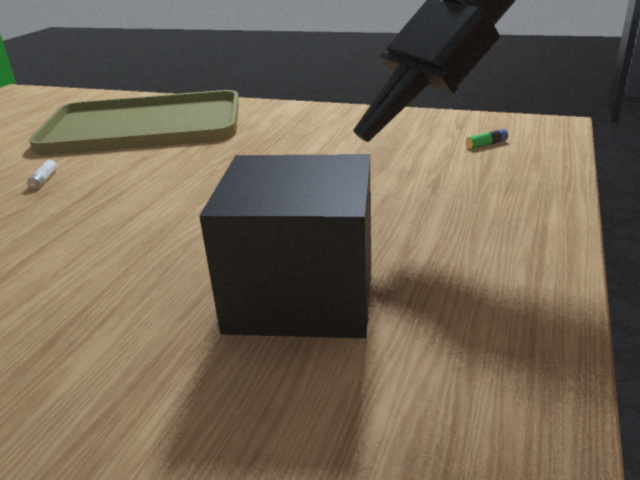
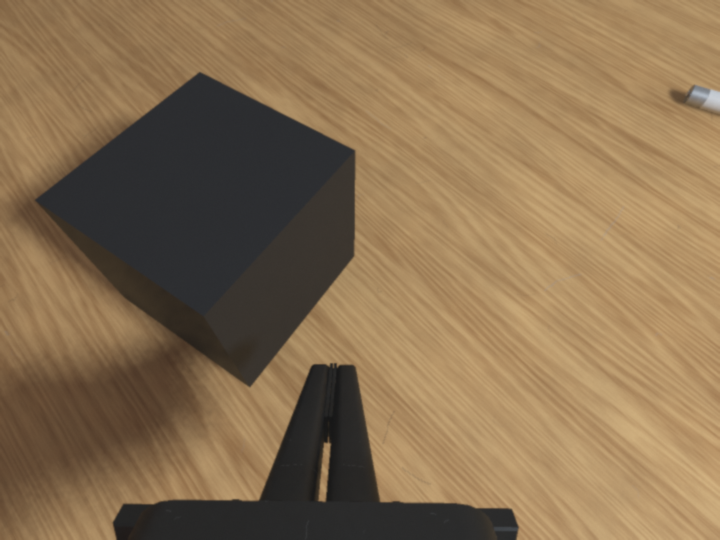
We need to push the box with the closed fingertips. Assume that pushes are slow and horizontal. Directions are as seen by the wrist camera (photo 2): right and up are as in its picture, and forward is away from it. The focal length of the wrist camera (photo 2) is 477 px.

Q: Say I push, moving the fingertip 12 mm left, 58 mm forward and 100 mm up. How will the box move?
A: It slides, and turns counterclockwise by about 25° (seen from above).

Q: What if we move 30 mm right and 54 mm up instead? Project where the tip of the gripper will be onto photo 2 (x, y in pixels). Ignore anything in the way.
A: (414, 227)

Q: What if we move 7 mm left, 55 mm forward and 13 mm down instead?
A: (325, 376)

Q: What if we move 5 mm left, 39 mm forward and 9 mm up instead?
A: (326, 335)

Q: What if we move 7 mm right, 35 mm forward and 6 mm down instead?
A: (353, 370)

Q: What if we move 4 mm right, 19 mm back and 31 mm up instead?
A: (342, 292)

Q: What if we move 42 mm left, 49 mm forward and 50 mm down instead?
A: (248, 459)

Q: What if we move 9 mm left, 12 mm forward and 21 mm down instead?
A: (311, 421)

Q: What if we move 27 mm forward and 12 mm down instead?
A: (337, 389)
